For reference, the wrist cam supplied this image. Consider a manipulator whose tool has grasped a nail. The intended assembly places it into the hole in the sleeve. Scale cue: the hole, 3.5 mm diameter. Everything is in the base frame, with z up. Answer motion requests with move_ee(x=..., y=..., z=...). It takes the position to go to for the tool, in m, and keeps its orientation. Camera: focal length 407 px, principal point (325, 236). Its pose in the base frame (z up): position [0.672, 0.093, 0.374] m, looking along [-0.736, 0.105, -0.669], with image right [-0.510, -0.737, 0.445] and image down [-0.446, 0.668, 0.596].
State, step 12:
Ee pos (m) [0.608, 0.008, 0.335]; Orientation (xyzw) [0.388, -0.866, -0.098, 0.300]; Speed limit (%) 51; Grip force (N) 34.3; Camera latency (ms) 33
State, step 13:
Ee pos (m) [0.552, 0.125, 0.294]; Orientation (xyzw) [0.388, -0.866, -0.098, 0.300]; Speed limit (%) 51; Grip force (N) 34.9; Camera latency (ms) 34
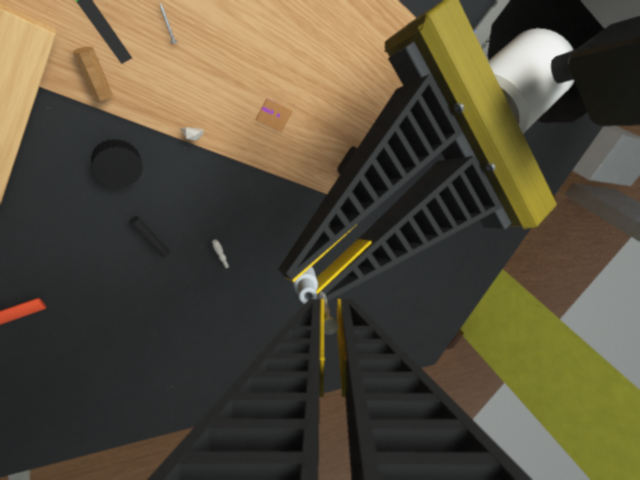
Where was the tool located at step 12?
[0.608, 0.008, 0.335]
